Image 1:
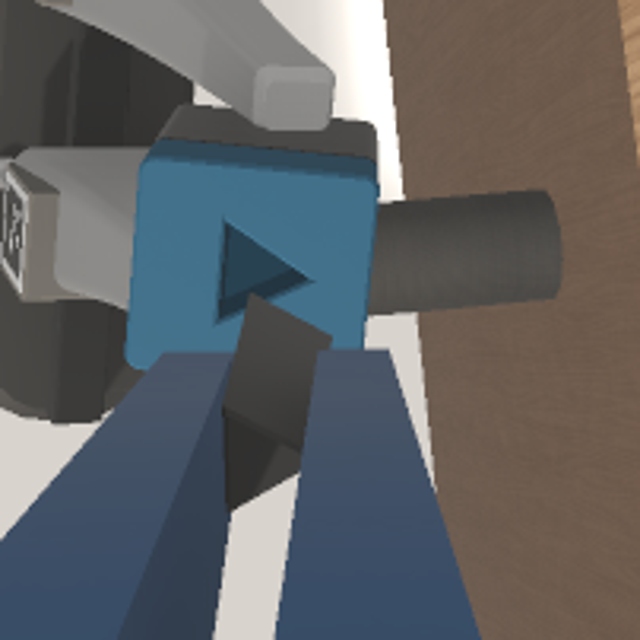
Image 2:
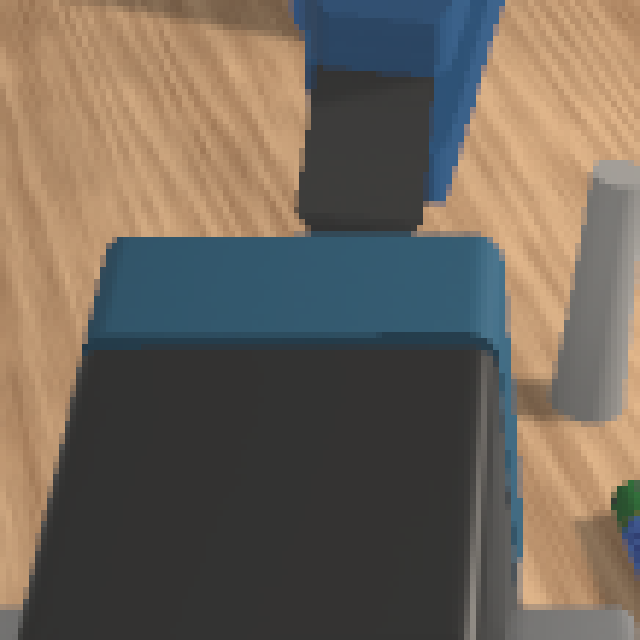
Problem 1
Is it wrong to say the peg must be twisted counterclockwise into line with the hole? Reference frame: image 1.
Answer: Yes
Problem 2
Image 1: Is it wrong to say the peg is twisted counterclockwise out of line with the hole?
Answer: No
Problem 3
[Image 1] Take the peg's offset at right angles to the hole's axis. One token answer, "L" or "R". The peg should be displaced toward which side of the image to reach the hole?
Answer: L
